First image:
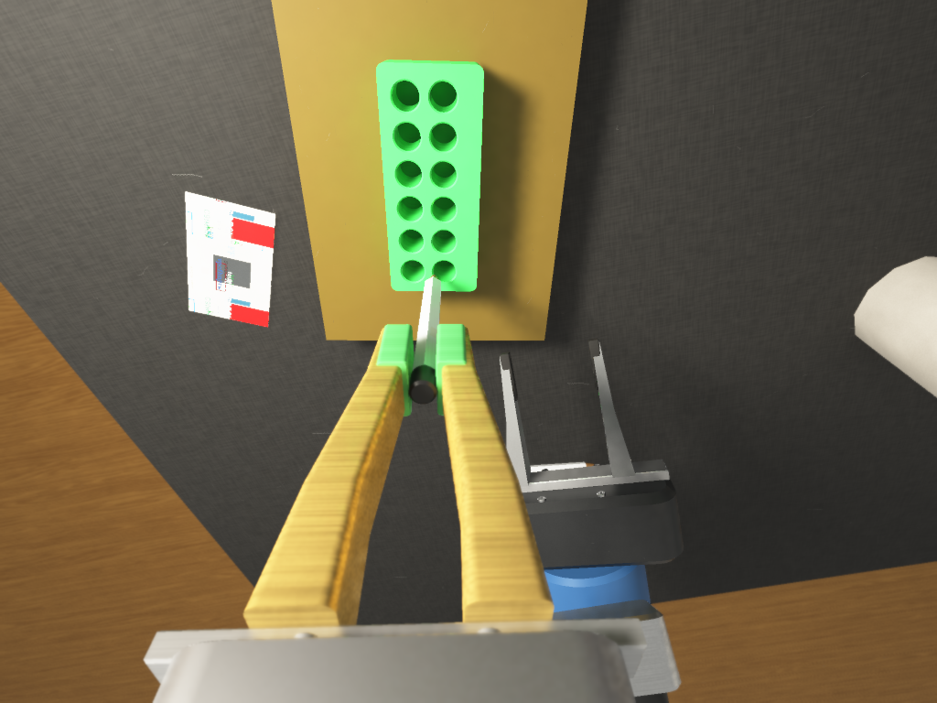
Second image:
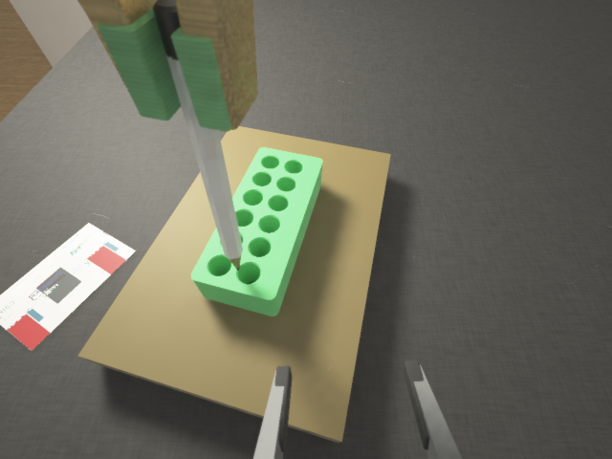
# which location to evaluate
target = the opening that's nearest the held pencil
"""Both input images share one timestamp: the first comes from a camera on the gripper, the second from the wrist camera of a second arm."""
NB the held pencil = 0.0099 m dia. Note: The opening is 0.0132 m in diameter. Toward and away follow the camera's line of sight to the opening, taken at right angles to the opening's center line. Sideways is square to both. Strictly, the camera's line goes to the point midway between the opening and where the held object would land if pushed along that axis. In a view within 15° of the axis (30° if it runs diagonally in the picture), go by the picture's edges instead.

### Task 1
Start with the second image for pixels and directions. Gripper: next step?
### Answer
Tilt the held pencil's back end 3 deg to the left and 4 deg toward the viewer, pivoting on its leading end. Move the held pencil 5.1 mm to the right and 2.8 mm toward the viewer. Then guide it straight in.
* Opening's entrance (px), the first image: [444, 271]
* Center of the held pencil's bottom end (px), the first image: [434, 274]
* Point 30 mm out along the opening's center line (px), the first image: [443, 295]
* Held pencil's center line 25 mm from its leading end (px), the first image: [432, 290]
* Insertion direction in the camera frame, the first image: [-0.03, -0.55, 0.84]
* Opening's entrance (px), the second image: [248, 273]
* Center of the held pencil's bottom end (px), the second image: [238, 270]
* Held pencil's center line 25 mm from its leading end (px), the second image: [231, 242]
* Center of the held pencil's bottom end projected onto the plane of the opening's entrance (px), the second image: [238, 271]
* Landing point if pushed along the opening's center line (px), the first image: [434, 273]
